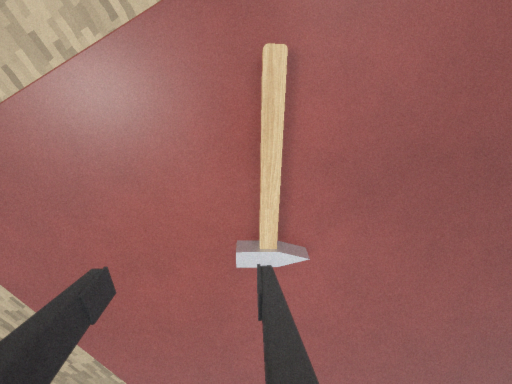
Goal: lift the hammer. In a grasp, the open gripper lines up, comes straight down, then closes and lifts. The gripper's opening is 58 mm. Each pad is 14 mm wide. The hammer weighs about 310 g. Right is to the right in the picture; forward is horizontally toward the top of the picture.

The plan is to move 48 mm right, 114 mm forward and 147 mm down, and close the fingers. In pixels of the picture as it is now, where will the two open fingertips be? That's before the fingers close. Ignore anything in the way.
(240, 37) and (310, 37)

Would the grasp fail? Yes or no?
Yes
